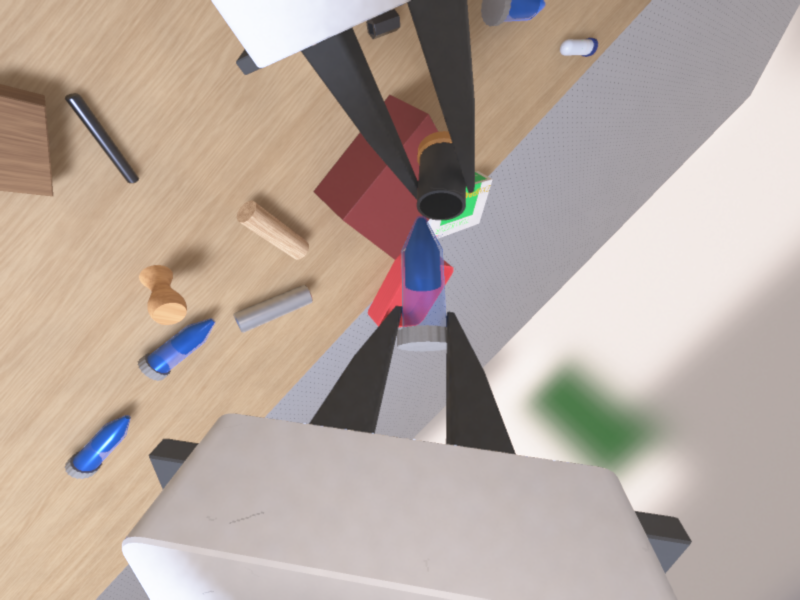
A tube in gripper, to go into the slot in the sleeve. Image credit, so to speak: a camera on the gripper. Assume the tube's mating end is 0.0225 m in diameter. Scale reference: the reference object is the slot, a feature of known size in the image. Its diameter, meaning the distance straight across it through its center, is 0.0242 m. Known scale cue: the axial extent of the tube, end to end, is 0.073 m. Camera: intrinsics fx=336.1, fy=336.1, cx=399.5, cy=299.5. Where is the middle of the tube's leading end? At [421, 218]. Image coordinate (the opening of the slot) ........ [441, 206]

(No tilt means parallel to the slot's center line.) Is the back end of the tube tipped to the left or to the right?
right
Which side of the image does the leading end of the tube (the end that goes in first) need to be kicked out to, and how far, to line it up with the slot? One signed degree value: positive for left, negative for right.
-4.7°
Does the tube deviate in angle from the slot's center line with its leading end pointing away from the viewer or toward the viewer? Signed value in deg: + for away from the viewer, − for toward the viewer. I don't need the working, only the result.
-3.2
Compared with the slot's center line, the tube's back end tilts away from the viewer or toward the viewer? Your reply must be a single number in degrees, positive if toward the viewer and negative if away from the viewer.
-3.2
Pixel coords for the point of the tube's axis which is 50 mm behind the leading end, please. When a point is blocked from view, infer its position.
[423, 303]
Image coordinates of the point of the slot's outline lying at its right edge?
[462, 207]
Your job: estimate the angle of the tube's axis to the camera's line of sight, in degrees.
58.8°
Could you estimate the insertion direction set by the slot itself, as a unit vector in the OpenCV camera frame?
[0.07, -0.93, 0.35]
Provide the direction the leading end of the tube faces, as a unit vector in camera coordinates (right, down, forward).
[-0.01, -0.95, 0.30]
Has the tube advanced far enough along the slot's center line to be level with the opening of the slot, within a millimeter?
No
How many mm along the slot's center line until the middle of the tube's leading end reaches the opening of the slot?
8.0 mm
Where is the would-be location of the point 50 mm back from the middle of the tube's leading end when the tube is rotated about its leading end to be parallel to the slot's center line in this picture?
[415, 301]
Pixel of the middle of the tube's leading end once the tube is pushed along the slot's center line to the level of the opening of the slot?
[421, 206]
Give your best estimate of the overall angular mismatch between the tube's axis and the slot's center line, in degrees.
5.7°
